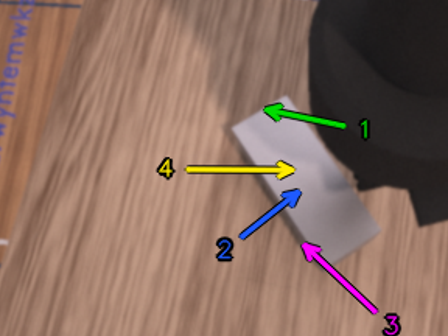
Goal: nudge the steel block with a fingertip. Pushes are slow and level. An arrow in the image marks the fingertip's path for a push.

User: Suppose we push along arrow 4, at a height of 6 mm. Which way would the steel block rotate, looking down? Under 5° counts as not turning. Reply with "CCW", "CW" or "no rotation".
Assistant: CW
